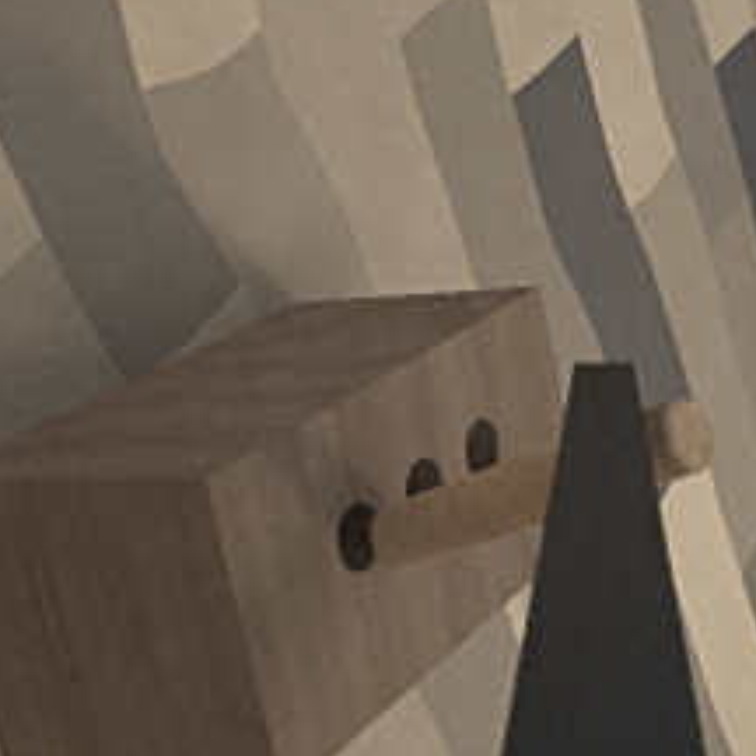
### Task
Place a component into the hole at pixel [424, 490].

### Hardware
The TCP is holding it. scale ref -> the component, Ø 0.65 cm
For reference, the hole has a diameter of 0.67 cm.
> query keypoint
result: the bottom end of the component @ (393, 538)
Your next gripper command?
Tilt the component's back end 14 degrees toward the bottom of the picture and 12 degrees to the far side, pivoting on its leading end. Move the component 4.8 mm toward the top of the picture and 6.5 mm to the far side. Then guide it straight in.
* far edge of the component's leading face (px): (414, 537)
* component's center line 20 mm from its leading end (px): (538, 487)
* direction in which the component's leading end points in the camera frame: [-0.73, 0.33, 0.60]
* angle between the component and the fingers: 66 degrees
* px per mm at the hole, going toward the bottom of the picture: 9.9
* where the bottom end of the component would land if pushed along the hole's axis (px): (384, 538)
